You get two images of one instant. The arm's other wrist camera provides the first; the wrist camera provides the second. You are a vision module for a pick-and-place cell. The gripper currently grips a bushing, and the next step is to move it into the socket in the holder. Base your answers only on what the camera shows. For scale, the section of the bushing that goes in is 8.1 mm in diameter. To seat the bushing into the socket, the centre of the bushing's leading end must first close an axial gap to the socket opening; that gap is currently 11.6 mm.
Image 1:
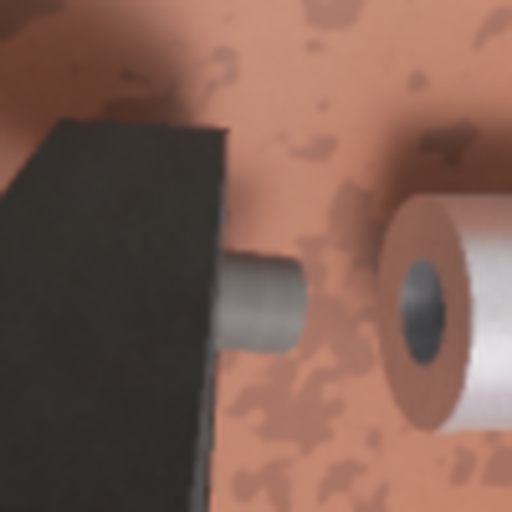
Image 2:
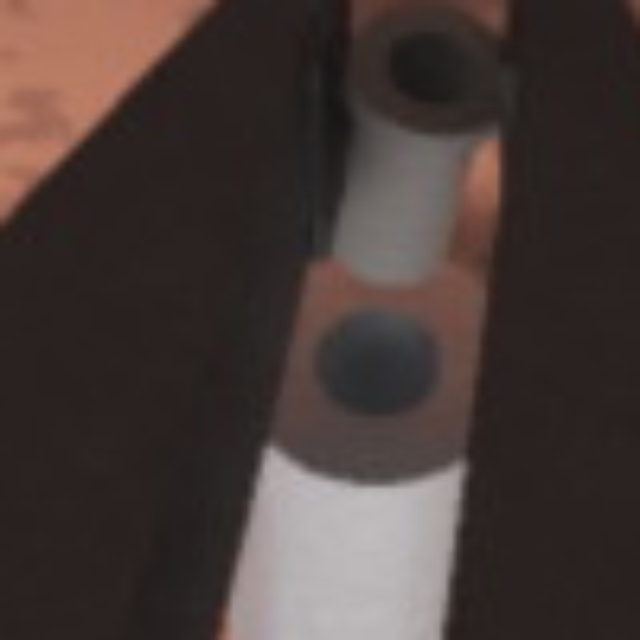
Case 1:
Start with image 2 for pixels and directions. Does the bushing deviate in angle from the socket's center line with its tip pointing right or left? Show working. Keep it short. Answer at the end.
Tip at [388, 235]
10 mm back along its center line: [414, 140]
If it were straight, that would be at [395, 137]
The difference has a component of 18.8 px right
At about 15.55 px/mm, that's 18.8 / 15.55 = 1.2 mm
Its tail end leans asin(1.2 / 10) = 7° that way, so its tip points left
Answer: left

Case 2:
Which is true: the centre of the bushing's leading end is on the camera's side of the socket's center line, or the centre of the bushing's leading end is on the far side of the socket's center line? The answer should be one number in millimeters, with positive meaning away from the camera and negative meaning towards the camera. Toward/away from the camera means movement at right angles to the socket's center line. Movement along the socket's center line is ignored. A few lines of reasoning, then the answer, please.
Image 2: tip at [388, 235], socket at [378, 360]
Image 1: tip at [286, 305], socket at [422, 312]
Let g be the gap along the axis, d the offset away from image 2's camera, and s the offset to the right in image 2
s ≈ 0.0 mm
In image 2 it looks 8.1 mm out along the axis: 0.57 g + 0.82 d = 8.1
In image 1 it looks 11.2 mm out along the axis: 0.91 g + 0.37 d - 0.2 s = 11.2
Solving: g = 11.6 mm, d = 1.8 mm
Answer: 1.8
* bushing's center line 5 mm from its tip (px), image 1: [230, 299]
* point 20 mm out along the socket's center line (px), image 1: [195, 317]
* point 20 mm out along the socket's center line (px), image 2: [392, 175]
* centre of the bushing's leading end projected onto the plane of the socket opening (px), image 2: [380, 339]
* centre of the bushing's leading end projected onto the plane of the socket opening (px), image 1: [414, 302]

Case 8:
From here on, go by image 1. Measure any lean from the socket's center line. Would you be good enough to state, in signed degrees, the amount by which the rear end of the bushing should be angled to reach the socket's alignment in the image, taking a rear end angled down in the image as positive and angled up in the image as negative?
+6°
